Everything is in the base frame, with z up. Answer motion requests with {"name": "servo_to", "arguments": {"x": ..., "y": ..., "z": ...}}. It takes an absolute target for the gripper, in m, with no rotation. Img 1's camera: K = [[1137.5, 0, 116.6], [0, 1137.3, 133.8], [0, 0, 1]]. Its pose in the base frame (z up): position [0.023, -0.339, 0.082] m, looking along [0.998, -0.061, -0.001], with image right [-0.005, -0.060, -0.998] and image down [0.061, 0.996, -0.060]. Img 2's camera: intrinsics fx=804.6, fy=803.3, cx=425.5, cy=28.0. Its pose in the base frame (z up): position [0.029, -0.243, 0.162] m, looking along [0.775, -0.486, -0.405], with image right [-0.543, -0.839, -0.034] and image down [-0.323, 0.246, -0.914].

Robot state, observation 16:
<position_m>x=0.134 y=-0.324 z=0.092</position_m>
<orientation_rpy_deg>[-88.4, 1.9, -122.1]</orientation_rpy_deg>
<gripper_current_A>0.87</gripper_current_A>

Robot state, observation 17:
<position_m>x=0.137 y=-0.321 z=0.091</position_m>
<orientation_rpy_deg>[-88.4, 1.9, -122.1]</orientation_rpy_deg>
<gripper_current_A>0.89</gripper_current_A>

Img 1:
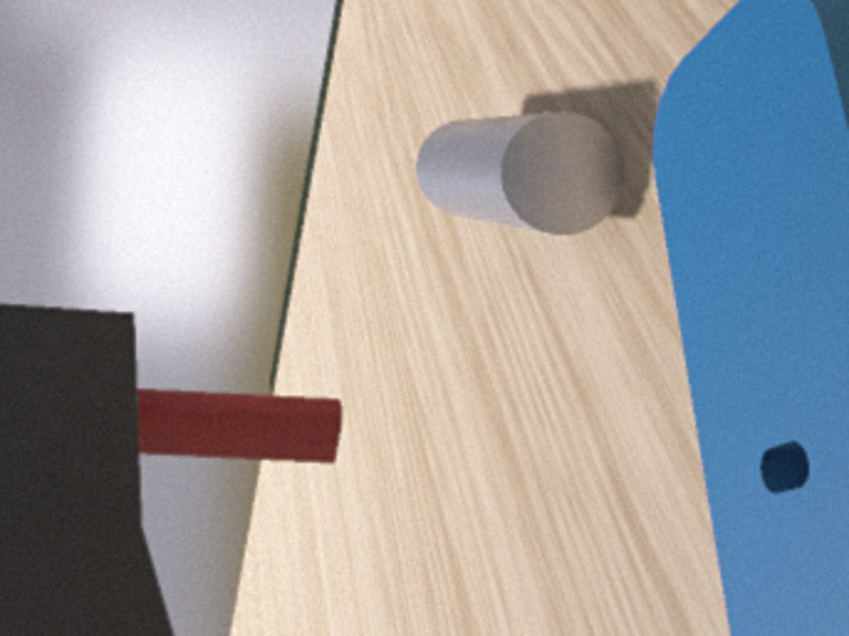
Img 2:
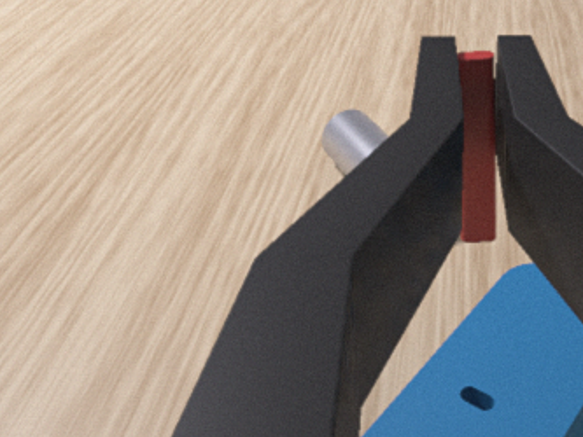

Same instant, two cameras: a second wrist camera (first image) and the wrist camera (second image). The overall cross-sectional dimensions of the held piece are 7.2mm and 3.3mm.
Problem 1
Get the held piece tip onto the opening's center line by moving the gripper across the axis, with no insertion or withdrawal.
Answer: {"name": "servo_to", "arguments": {"x": 0.137, "y": -0.320, "z": 0.091}}

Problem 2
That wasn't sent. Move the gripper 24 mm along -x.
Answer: {"name": "servo_to", "arguments": {"x": 0.113, "y": -0.321, "z": 0.091}}

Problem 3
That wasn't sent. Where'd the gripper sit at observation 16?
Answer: x=0.134 y=-0.324 z=0.092

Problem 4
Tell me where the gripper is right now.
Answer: x=0.137 y=-0.321 z=0.091
